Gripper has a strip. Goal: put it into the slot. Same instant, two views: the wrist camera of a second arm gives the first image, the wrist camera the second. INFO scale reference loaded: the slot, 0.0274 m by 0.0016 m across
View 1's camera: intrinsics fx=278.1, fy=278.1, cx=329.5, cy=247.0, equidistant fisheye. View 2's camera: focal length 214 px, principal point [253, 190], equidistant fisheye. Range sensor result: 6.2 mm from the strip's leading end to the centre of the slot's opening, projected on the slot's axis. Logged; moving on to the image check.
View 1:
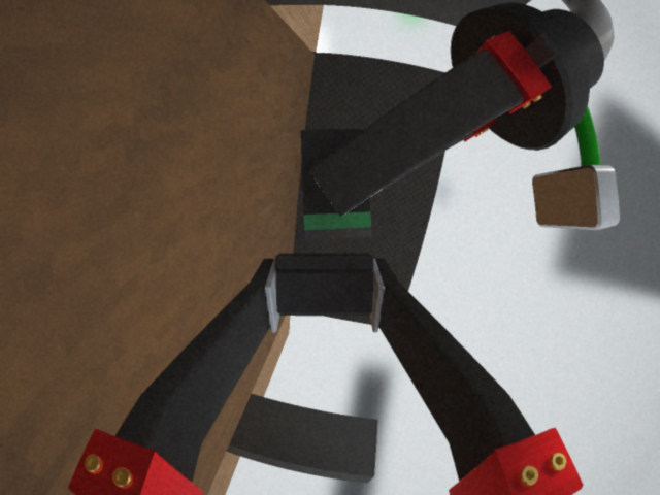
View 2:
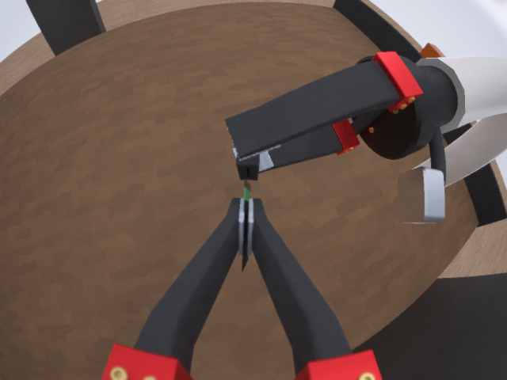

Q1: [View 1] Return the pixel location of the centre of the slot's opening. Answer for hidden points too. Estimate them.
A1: [324, 254]

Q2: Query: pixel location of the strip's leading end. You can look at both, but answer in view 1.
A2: [339, 238]

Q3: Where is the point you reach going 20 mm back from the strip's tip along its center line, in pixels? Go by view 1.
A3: [336, 188]

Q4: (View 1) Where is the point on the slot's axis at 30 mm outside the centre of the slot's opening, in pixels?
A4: [324, 178]

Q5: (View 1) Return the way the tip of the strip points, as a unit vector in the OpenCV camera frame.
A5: [0.05, 1.00, 0.06]

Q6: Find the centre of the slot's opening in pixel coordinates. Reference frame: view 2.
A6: [248, 173]

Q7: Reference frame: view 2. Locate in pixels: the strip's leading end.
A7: [247, 182]

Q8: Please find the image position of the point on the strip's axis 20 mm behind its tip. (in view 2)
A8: [246, 219]

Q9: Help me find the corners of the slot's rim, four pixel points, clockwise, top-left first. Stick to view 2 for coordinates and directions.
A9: [246, 167], [249, 167], [250, 178], [247, 178]

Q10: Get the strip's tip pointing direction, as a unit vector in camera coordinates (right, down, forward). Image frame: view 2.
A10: [0.03, -0.99, 0.10]

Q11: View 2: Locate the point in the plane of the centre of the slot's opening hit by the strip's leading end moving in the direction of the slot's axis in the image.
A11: [248, 171]

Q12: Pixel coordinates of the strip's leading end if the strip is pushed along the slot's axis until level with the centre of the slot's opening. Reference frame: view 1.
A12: [338, 254]

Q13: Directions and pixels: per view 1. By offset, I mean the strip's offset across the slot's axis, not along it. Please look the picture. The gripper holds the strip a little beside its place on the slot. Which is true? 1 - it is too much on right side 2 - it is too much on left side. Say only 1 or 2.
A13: 1

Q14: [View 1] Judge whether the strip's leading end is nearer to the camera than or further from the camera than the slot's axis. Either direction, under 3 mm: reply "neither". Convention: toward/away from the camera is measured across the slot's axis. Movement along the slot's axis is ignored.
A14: neither

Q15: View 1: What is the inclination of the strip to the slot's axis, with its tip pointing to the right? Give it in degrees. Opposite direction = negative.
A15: +3

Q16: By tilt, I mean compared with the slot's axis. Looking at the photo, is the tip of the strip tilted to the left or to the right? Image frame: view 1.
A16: To the right.

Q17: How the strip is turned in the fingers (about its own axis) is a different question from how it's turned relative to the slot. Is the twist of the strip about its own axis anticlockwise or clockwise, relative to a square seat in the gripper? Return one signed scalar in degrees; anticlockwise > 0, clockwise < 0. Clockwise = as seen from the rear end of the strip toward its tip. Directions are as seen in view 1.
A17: +6

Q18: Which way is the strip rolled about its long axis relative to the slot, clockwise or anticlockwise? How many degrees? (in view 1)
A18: 5° anticlockwise
